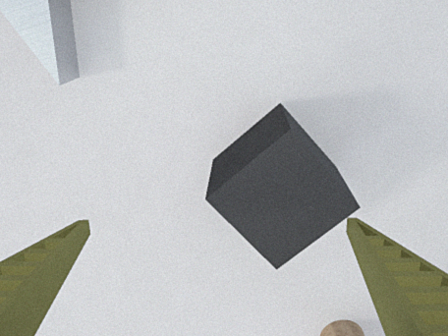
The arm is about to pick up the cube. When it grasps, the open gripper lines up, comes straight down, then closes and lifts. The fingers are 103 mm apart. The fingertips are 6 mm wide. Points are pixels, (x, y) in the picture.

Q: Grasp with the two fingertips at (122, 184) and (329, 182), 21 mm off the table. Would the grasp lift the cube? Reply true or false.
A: false
